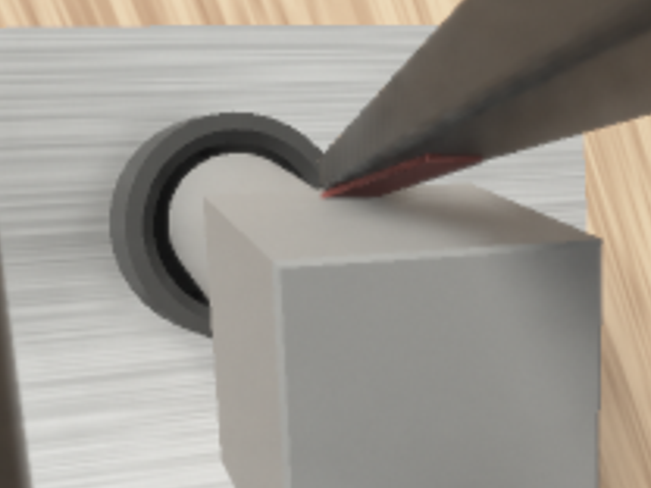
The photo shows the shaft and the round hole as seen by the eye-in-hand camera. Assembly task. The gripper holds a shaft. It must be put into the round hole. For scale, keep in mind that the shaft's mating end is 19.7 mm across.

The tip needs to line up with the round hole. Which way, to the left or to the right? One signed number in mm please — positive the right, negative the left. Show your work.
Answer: Tip at (238, 222), round hole at (242, 228)
Gap along the axis ≈ 3.3 mm
Pushed straight in, it lands at (232, 221)
Its miss has a component of 9.6 px to the left
Scale that way ≈ 6.86 px/mm
Offset = 9.6 / 6.86 = 1.4 mm
Answer: 1.4
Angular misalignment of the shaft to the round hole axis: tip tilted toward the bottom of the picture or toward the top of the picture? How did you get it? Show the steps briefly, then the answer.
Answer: Tip at (238, 222)
50 mm back along its center line: (315, 292)
If it were straight, that would be at (346, 230)
The difference has a component of 61.9 px toward the bottom of the picture
At about 9.04 px/mm, that's 61.9 / 9.04 = 6.8 mm
Its rear end leans asin(6.8 / 50) = 8° that way, so its tip points toward the top of the picture
Answer: Up
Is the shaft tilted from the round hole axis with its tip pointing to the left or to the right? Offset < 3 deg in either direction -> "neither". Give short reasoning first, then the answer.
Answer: Tip at (238, 222)
50 mm back along its center line: (315, 292)
If it were straight, that would be at (346, 230)
The difference has a component of 31.9 px to the left
At about 8.67 px/mm, that's 31.9 / 8.67 = 3.7 mm
Its rear end leans asin(3.7 / 50) = 4° that way, so its tip points to the right
Answer: Right
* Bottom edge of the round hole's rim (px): (245, 313)
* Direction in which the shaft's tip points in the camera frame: [-0.36, -0.29, 0.89]
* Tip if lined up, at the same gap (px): (248, 229)
